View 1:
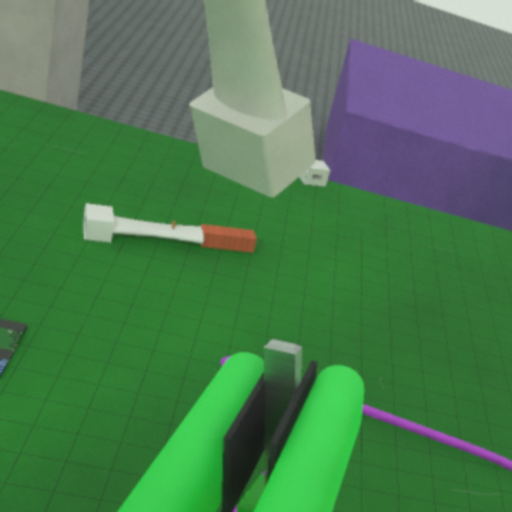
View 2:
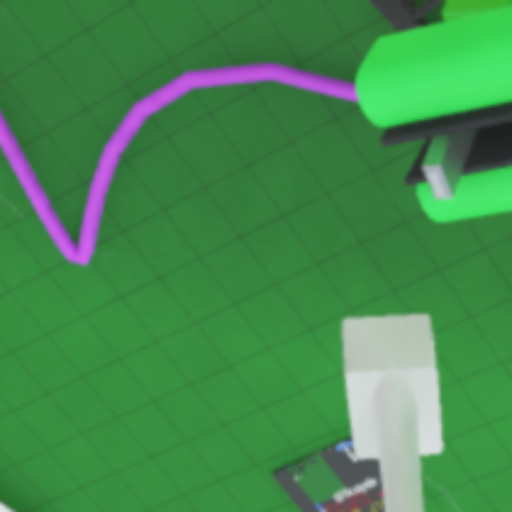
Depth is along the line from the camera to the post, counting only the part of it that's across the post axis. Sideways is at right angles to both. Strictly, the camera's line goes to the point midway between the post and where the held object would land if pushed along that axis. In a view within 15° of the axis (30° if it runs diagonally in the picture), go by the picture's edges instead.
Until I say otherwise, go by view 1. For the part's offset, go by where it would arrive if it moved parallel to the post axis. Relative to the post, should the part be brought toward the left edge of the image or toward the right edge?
It should be brought toward the right edge.

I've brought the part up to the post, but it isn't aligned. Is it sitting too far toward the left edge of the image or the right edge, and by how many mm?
The left edge, 3 mm

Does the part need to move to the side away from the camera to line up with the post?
No

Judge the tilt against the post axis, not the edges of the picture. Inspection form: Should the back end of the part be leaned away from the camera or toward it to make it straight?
The back end should be leaned 18° away from the camera.

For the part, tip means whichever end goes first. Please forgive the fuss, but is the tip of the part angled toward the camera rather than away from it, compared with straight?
No

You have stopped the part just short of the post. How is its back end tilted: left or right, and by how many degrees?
Left, 6°

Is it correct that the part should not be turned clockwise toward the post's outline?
Yes

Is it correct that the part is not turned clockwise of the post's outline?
No
